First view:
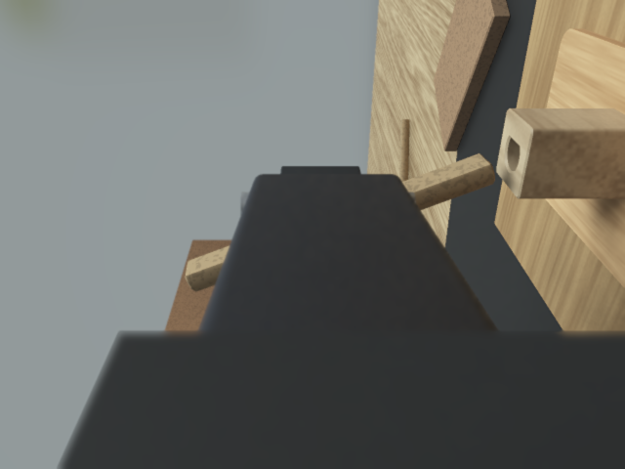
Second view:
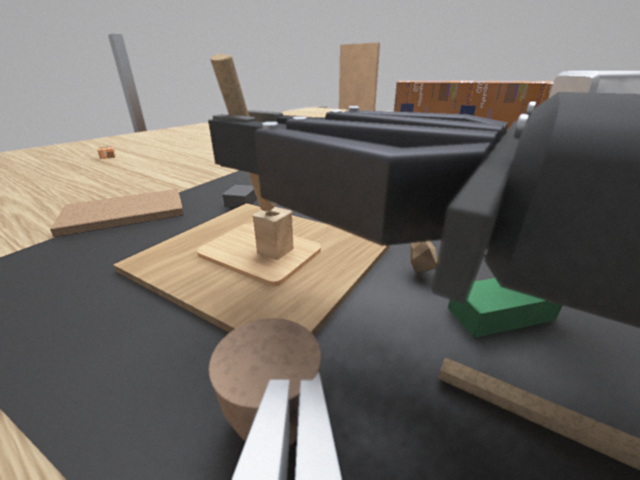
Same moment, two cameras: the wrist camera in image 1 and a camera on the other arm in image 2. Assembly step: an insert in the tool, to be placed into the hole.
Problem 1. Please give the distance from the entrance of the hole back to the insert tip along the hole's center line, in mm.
4.9 mm

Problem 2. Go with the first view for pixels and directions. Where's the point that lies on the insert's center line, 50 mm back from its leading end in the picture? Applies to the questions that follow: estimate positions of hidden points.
(283, 241)

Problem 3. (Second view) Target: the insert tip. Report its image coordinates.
(267, 206)

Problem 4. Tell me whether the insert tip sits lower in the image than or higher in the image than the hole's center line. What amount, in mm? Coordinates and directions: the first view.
lower, 3.2 mm

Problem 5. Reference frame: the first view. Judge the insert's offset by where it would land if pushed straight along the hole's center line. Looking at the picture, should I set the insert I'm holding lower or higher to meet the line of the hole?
higher

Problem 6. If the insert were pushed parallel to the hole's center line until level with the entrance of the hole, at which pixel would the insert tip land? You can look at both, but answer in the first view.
(509, 167)

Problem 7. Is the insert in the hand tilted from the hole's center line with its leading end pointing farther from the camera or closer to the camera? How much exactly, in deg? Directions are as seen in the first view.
closer, 2.5 degrees

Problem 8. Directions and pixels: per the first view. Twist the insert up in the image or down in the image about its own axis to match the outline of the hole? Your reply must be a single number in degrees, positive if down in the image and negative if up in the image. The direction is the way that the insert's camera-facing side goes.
-1.3

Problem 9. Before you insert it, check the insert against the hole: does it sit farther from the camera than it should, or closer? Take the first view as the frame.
Farther

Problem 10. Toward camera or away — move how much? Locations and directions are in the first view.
1.1 mm toward the camera.

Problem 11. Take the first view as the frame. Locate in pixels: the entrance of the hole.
(512, 152)

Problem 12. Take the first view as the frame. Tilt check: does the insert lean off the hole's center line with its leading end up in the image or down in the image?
up

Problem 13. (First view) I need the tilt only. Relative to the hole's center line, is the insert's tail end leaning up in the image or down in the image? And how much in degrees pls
down, 20.5 degrees

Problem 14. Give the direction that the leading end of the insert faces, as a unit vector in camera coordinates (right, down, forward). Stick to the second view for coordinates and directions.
[0.11, 0.66, 0.74]

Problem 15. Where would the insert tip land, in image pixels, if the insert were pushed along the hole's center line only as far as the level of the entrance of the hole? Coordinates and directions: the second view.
(268, 215)

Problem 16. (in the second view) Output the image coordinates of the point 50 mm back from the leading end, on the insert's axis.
(240, 119)

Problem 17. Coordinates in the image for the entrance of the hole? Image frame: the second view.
(272, 212)

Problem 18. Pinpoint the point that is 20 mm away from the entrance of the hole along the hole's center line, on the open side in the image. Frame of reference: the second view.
(269, 177)

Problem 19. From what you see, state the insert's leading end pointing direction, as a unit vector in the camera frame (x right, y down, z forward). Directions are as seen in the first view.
[0.94, -0.34, -0.09]

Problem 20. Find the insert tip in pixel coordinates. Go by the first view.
(488, 167)

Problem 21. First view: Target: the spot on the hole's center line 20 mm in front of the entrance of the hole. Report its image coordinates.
(423, 152)

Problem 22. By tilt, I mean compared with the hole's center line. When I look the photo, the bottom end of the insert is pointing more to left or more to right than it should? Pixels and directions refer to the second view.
right

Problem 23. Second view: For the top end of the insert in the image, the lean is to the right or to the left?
left
